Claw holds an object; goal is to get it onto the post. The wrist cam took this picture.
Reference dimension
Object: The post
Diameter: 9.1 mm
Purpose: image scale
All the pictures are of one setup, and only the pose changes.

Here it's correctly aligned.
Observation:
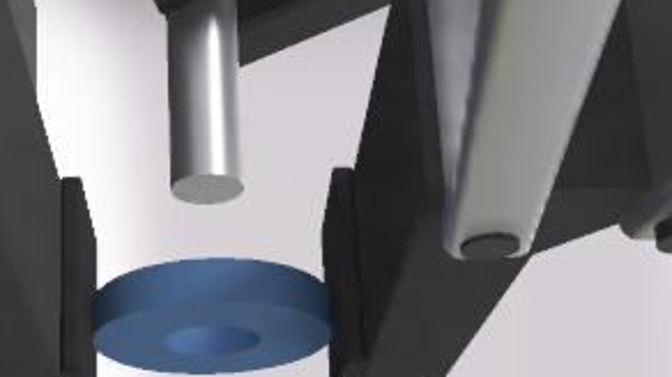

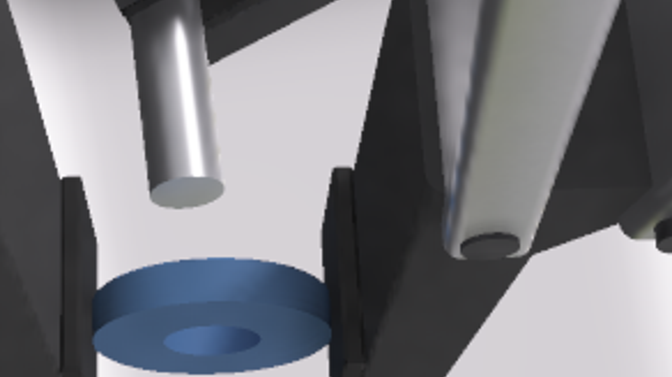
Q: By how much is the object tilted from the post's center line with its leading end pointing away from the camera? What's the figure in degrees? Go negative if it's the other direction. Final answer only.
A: 0
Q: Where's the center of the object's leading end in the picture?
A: [210, 299]
